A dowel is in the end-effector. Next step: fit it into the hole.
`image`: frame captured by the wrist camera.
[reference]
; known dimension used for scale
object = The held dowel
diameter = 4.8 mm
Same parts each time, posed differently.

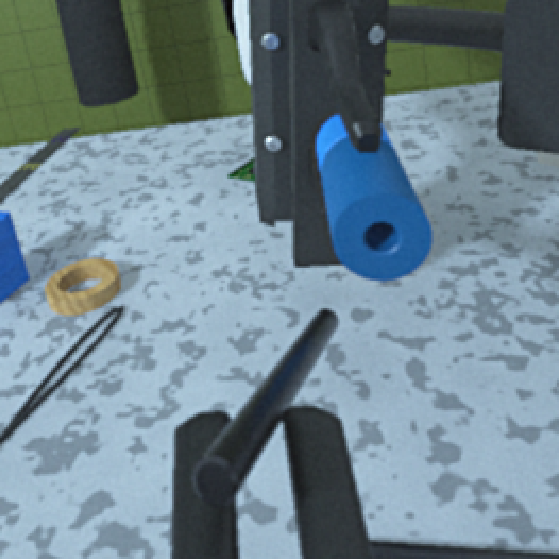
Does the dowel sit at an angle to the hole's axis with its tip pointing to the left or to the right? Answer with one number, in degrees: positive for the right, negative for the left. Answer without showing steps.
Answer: 9
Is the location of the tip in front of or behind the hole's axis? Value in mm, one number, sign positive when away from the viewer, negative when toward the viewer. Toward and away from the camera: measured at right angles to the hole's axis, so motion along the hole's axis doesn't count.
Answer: 14.3
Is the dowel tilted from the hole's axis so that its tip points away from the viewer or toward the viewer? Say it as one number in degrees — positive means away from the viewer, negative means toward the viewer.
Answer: 24
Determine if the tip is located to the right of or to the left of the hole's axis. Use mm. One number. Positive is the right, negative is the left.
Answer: -13.5
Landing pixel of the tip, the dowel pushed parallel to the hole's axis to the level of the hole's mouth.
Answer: (325, 312)

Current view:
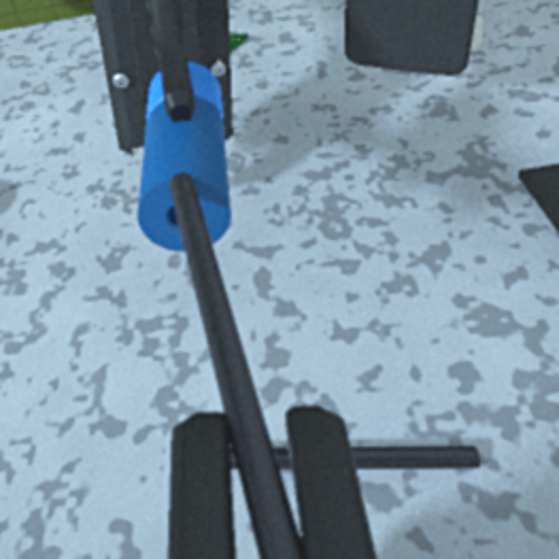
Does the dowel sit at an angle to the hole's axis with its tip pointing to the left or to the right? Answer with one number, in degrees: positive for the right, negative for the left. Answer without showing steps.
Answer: -10
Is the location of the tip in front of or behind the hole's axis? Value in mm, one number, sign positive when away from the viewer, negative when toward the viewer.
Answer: -8.9
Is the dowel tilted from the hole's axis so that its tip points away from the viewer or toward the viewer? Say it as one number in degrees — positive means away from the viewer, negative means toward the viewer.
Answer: 1
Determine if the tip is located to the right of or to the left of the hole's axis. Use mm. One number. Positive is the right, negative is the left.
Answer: -0.7
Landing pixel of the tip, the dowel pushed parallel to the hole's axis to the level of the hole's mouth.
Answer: (180, 180)

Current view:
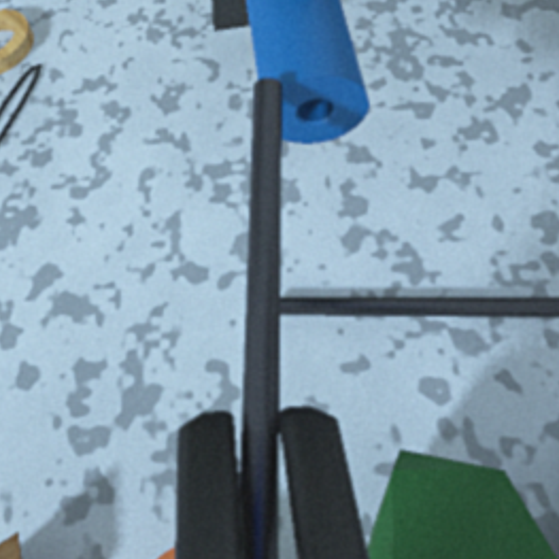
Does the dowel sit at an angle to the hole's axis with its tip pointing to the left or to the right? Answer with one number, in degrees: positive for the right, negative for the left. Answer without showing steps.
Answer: 9
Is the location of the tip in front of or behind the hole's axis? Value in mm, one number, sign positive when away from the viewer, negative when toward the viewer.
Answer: -10.3
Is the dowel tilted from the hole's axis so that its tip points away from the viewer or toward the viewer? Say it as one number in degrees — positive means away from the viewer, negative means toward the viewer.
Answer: -8
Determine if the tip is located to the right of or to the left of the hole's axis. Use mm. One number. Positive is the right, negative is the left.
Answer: -7.1
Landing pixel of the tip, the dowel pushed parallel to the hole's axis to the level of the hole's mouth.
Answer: (267, 81)

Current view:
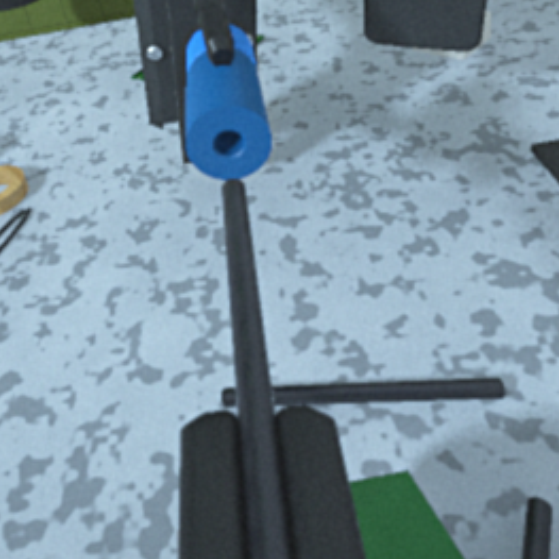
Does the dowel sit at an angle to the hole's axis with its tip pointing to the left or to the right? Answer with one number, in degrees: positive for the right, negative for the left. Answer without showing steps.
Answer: 0
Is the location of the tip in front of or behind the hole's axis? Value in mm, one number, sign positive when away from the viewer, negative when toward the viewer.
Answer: 0.0
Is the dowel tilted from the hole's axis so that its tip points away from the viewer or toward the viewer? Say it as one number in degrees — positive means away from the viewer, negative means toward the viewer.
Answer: 0
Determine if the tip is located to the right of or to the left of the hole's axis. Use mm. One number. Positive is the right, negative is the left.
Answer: 0.0
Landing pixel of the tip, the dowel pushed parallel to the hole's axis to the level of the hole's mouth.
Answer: (229, 144)

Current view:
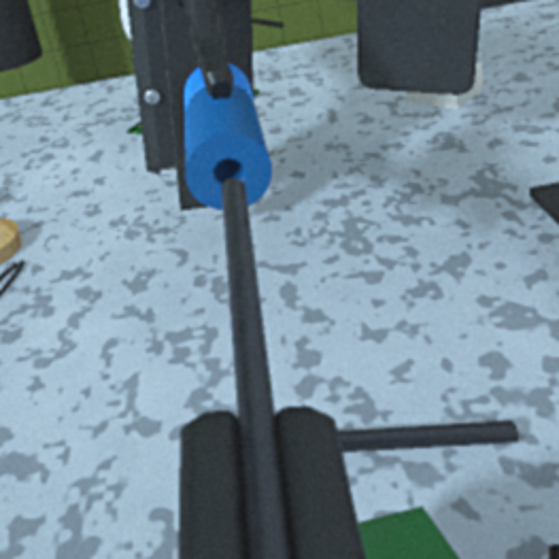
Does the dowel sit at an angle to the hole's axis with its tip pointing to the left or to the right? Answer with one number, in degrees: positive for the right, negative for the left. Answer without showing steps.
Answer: 2
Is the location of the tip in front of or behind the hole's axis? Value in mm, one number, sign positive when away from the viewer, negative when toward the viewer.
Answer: -4.0
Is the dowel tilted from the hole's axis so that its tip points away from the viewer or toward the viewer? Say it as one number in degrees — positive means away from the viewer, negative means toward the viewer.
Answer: -6
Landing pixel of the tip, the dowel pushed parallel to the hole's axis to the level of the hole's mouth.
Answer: (228, 156)

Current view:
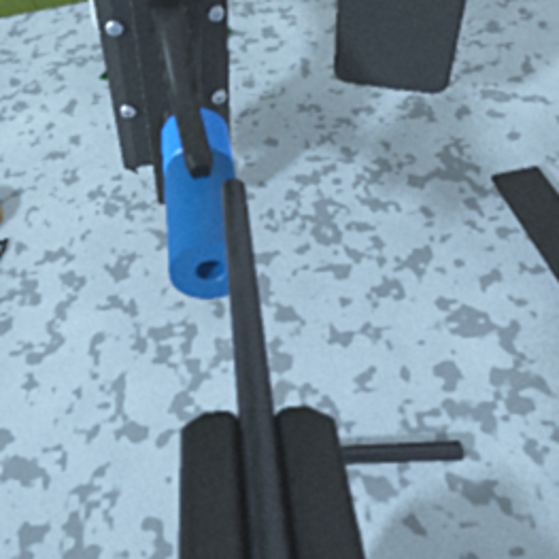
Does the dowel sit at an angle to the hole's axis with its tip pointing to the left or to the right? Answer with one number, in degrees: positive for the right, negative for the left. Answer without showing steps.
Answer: 3
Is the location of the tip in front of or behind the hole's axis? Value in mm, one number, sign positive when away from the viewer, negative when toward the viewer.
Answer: -27.4
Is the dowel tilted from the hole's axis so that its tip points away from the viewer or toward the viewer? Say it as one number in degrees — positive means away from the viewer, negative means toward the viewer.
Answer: 8
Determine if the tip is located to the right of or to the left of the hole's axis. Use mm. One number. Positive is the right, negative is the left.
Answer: 7.0
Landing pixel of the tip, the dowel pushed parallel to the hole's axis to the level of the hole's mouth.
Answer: (231, 174)

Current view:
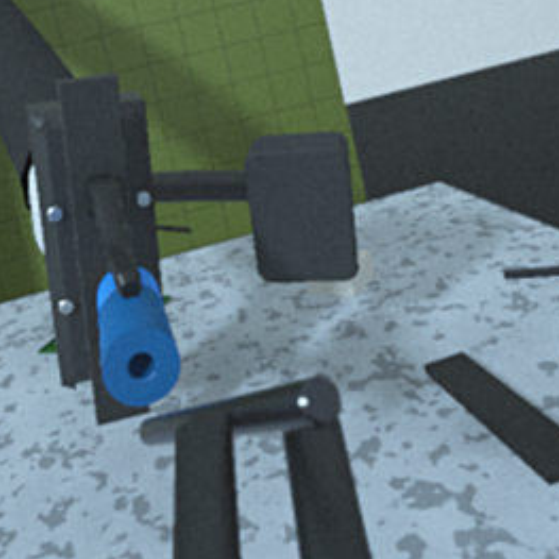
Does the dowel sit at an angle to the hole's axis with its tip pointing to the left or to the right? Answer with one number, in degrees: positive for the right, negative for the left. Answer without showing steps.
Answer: -15
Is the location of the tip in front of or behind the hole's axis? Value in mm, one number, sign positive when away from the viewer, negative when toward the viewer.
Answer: -1.9
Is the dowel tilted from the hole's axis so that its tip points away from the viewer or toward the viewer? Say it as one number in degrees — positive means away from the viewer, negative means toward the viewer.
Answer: 28
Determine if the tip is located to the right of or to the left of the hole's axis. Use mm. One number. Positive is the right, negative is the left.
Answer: -0.6
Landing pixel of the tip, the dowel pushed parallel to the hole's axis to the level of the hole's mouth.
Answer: (137, 360)

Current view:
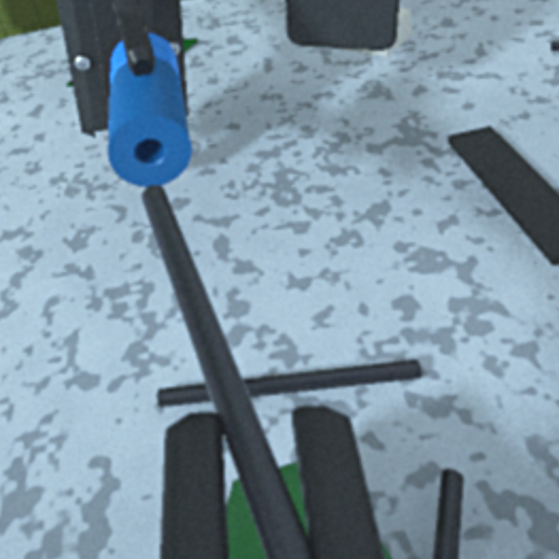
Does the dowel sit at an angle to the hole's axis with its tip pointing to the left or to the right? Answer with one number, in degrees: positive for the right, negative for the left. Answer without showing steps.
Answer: -10
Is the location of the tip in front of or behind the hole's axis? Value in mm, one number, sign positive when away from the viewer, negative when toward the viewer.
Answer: -3.7
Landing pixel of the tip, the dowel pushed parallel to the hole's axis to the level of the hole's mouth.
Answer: (149, 138)
